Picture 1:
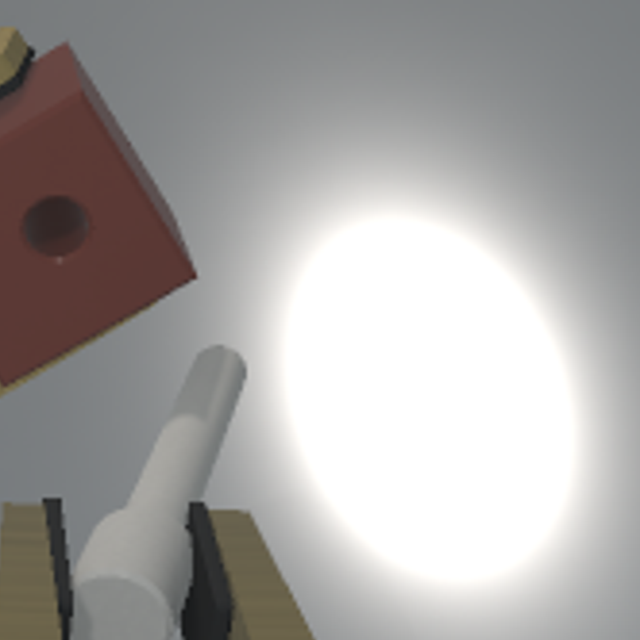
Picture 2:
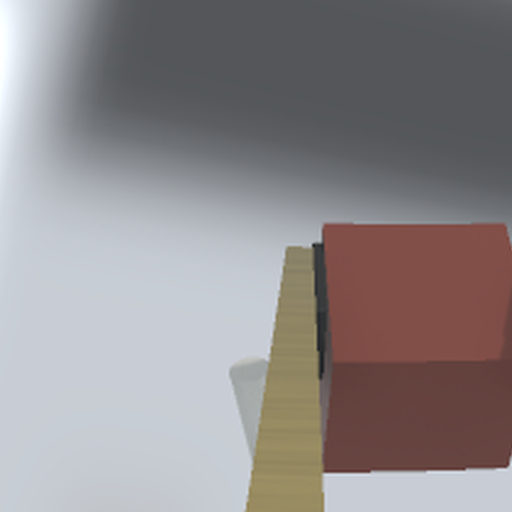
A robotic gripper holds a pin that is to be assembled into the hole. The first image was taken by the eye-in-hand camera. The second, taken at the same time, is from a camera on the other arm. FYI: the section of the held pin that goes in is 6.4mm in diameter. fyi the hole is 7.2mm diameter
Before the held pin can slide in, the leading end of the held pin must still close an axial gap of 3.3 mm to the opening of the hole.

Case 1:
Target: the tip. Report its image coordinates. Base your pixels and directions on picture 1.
x=219, y=371
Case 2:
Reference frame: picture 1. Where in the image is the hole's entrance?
x=56, y=229
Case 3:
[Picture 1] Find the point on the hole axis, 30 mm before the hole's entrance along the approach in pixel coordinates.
x=76, y=329
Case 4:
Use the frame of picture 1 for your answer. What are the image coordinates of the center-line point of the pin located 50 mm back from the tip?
x=144, y=551
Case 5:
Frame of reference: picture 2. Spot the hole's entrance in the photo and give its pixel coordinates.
x=409, y=391
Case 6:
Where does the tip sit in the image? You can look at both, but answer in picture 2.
x=249, y=369
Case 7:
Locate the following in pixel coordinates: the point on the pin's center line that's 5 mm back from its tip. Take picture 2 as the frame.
x=255, y=393
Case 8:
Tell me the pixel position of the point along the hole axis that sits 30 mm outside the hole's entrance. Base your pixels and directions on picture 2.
x=389, y=504
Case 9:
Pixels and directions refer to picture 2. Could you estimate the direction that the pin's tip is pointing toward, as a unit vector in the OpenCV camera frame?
[-0.18, -0.92, -0.35]
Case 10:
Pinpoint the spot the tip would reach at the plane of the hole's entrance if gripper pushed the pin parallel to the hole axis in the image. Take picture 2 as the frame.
x=249, y=355
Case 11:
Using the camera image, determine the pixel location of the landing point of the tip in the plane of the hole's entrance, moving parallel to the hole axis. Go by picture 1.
x=215, y=360
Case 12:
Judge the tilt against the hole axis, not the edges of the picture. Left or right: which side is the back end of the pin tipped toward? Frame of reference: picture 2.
Right
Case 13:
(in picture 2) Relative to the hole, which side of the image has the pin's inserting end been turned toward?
Left
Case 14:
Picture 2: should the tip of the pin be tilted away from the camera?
no
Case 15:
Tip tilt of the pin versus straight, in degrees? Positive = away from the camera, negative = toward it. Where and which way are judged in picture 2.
+10°
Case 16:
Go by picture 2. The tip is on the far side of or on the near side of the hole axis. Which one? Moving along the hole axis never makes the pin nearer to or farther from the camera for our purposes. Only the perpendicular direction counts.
Far side
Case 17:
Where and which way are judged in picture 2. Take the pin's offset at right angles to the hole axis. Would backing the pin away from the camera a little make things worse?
Yes
